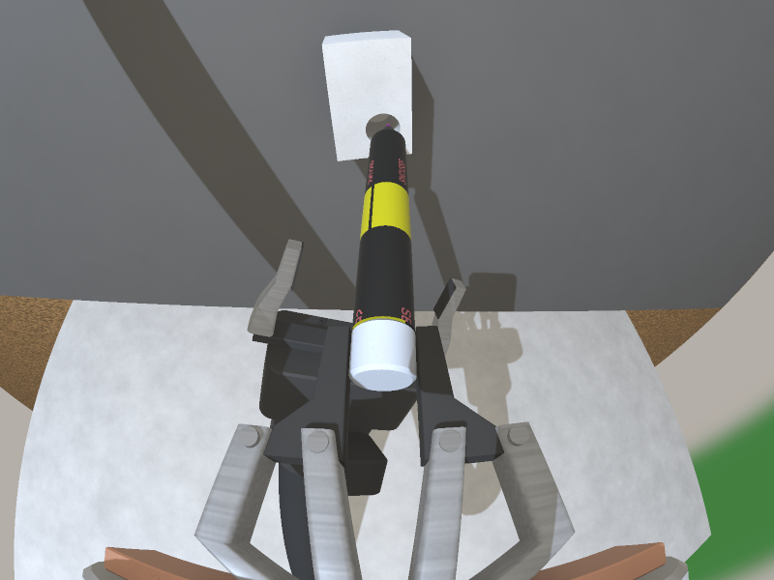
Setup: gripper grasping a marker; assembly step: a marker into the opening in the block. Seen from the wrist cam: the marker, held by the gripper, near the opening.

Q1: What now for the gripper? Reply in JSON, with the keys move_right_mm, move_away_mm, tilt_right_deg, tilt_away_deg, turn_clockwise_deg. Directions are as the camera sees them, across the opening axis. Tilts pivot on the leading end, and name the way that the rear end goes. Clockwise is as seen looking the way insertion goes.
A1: {"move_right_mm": -3.4, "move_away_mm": 1.3, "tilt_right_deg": 8, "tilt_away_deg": -1, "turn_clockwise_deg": 0}
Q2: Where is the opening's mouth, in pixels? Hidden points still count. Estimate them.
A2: (383, 129)
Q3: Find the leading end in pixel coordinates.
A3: (388, 125)
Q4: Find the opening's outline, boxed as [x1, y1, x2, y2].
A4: [365, 113, 400, 144]
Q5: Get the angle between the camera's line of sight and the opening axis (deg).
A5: 23.4°
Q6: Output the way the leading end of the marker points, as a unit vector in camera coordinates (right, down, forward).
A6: [0.01, -0.80, 0.60]
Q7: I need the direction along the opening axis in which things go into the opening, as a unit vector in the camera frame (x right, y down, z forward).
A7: [-0.12, -0.76, 0.63]
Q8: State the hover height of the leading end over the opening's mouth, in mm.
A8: 0.3 mm
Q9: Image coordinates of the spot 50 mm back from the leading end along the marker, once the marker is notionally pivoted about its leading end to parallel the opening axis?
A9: (404, 170)
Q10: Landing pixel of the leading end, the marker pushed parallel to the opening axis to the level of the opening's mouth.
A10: (388, 125)
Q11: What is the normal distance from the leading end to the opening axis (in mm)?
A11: 3.6 mm
